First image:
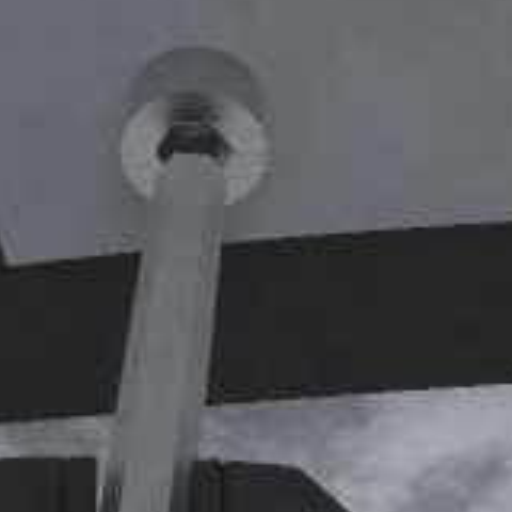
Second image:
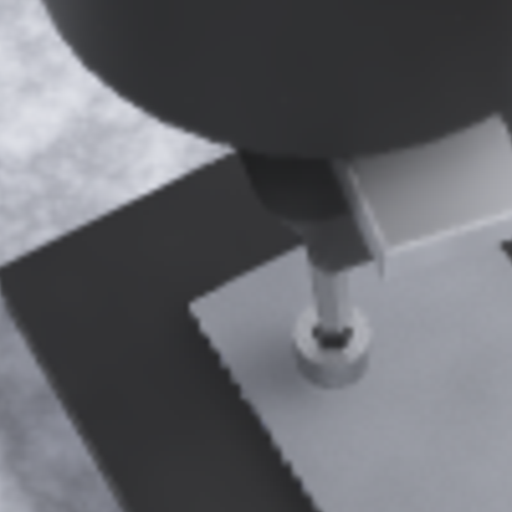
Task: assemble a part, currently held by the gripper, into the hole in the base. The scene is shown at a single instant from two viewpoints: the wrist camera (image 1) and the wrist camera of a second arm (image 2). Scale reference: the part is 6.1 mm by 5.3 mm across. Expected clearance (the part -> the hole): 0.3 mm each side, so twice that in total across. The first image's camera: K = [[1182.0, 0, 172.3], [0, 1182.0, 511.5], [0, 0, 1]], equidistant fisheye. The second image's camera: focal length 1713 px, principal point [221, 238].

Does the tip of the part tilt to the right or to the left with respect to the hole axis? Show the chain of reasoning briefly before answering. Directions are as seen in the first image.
Tip at [191, 176]
30 mm back along its center line: [154, 449]
If it were straight, that would be at [183, 433]
The difference has a component of 28.5 px to the left
At about 14.93 px/mm, that's 28.5 / 14.93 = 1.9 mm
Its tail end leans asin(1.9 / 30) = 4° that way, so its tip points to the right
Answer: right
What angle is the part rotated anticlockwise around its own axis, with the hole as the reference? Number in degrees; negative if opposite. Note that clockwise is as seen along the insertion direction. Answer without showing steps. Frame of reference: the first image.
-11
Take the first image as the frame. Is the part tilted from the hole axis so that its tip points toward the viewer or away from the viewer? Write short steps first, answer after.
If it were straight, the part would be seen about 34° from end-on
It's seen about 38° from end-on
Its tail end leans 38 - 34 = 4° away from the viewer, so its tip points toward the viewer
Answer: toward
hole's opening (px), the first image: [193, 153]
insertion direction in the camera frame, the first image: [0.03, -0.77, 0.63]
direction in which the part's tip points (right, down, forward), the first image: [0.09, -0.81, 0.58]
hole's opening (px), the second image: [332, 332]
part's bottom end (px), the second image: [335, 318]
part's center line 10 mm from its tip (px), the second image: [330, 286]
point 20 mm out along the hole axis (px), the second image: [332, 272]
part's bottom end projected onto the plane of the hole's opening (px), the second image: [335, 331]
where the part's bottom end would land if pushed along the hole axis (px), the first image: [192, 147]
